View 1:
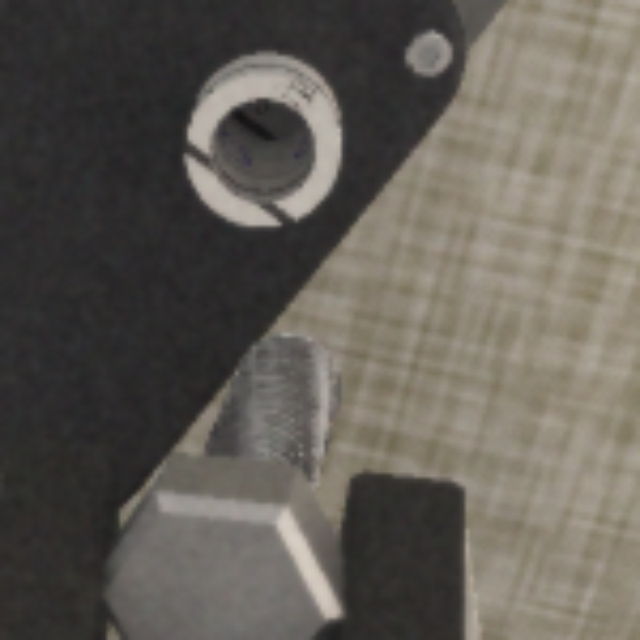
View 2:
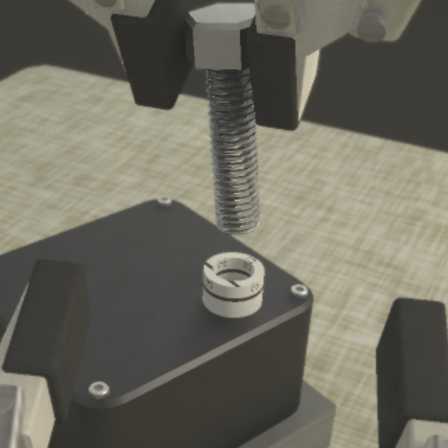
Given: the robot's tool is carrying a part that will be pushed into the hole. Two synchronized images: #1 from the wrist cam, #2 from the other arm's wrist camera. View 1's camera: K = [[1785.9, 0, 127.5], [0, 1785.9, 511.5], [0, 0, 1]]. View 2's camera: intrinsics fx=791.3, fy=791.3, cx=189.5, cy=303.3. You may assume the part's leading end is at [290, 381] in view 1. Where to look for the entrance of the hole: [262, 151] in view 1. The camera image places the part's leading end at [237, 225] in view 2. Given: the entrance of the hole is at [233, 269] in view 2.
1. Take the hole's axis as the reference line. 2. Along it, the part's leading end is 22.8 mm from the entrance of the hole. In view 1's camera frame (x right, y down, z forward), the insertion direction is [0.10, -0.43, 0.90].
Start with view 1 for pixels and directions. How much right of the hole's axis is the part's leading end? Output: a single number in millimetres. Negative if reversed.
+4.3

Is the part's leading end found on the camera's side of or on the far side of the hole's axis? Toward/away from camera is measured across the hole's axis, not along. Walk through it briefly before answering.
View 1: leading end at [290, 381], hole at [262, 151]
View 2: leading end at [237, 225], hole at [233, 269]
Let g be the gap along the axis, d the offset away from view 1's camera, and s the offset to the right in view 1
s ≈ 4.3 mm
In view 1 it looks 20.3 mm out along the axis: 0.25 g + 0.97 d - 0.05 s = 20.3
In view 2 it looks 9.8 mm out along the axis: 0.83 g - 0.55 d - 0.14 s = 9.8
Solving: g = 22.7 mm, d = 15.3 mm
So: Far side

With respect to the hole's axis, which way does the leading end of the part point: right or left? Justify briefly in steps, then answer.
Leading end at [290, 381]
30 mm back along its center line: [245, 514]
If it were straight, that would be at [283, 523]
The difference has a component of 39.1 px left
At about 12.99 px/mm, that's 39.1 / 12.99 = 3.0 mm
Its tail end leans asin(3.0 / 30) = 6° that way, so its leading end points right
So: Right

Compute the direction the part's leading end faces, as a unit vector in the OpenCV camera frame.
[0.20, -0.41, 0.89]

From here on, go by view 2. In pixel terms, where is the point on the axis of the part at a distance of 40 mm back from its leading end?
[228, 43]

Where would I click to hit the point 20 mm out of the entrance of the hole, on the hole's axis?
[237, 200]

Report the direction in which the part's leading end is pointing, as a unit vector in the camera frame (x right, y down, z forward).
[0.08, 0.83, 0.56]

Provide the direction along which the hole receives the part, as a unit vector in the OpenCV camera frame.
[-0.01, 0.80, 0.60]

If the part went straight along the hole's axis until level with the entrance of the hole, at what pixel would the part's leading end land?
[233, 306]

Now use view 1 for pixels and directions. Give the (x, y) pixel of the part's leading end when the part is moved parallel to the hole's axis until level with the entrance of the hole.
[293, 300]
